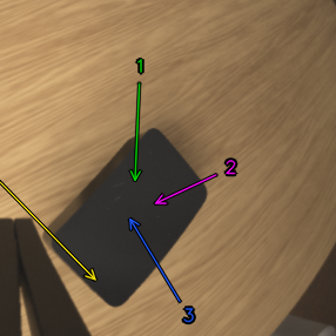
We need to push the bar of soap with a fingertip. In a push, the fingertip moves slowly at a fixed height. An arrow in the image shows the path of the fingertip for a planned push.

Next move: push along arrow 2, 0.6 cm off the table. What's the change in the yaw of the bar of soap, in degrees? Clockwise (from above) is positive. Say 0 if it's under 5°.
0
